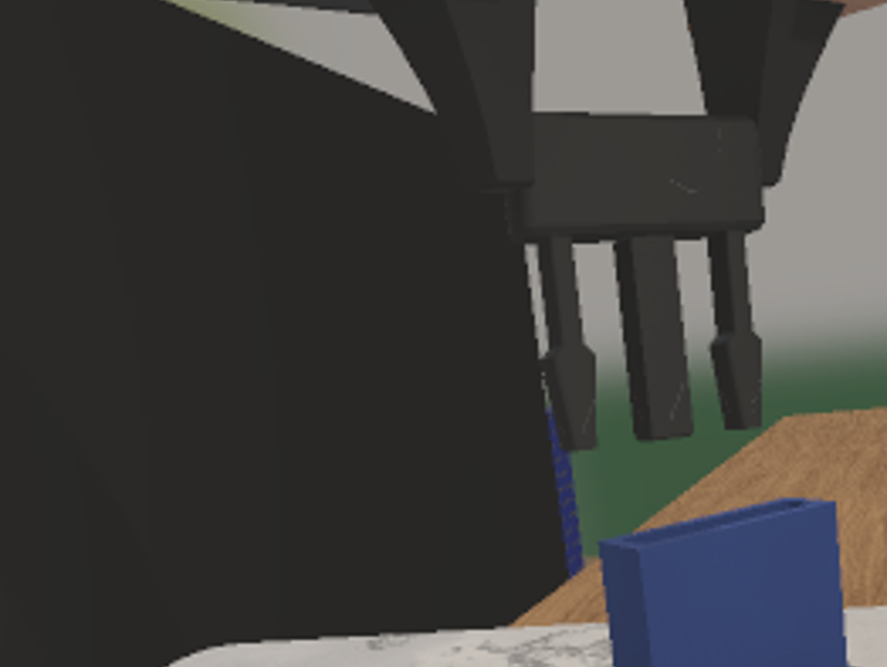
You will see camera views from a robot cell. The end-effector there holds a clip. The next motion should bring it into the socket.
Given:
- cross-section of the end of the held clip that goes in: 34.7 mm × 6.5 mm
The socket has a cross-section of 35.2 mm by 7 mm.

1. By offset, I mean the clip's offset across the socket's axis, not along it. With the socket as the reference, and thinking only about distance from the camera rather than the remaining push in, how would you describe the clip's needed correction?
Further from the camera

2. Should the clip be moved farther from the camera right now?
Yes

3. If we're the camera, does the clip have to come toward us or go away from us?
away from us

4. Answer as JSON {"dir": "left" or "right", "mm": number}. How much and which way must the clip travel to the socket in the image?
{"dir": "right", "mm": 7.5}

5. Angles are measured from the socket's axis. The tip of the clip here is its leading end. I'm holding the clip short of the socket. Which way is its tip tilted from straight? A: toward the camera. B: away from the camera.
A

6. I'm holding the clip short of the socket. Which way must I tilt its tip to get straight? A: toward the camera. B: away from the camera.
B

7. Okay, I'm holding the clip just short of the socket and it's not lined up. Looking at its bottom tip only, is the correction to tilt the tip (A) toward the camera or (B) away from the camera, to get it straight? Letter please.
B
